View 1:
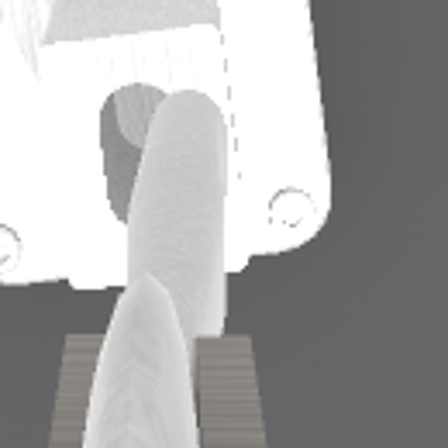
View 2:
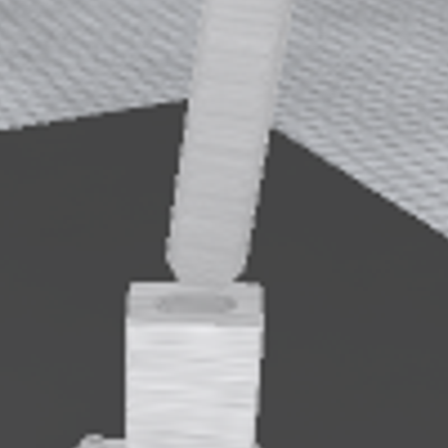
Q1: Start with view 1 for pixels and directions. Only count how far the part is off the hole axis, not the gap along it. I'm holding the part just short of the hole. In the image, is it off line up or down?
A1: up
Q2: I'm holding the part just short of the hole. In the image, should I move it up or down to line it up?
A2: down
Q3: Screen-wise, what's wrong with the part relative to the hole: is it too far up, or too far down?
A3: It's too far up on the screen.
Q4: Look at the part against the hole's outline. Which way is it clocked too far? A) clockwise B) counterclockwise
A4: A
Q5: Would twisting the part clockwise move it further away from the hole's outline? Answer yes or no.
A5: Yes
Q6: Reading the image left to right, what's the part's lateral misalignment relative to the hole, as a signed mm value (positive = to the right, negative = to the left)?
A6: +4.9 mm
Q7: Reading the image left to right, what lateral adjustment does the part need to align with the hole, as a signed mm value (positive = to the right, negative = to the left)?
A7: -4.9 mm
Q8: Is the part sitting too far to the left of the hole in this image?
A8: No
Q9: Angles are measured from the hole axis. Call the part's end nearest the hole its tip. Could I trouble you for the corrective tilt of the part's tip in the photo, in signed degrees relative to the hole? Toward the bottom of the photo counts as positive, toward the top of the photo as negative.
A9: -6°
